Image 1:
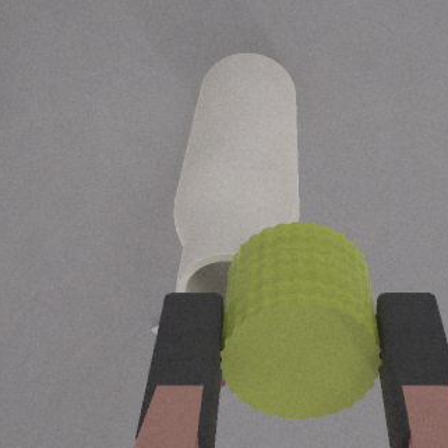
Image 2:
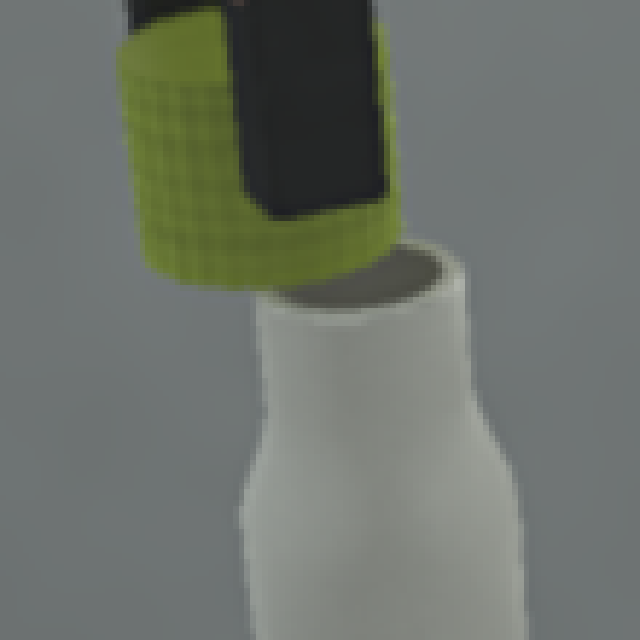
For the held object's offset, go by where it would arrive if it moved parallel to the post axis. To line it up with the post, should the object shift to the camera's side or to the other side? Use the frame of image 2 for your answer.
the camera's side
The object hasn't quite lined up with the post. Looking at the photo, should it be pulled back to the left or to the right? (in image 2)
It should be pulled back to the right.
